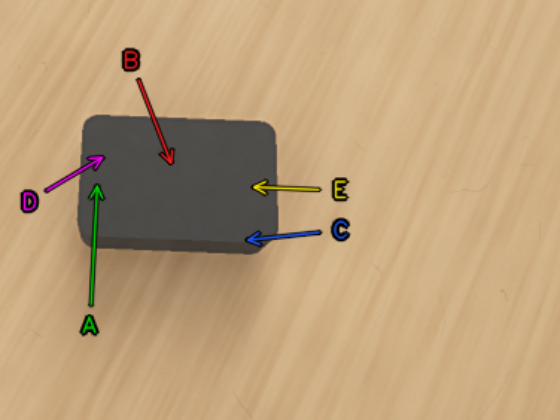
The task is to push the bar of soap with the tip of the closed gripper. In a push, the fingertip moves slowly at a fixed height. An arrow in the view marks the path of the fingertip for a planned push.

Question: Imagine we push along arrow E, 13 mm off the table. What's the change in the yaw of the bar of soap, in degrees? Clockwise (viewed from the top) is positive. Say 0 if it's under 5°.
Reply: 0
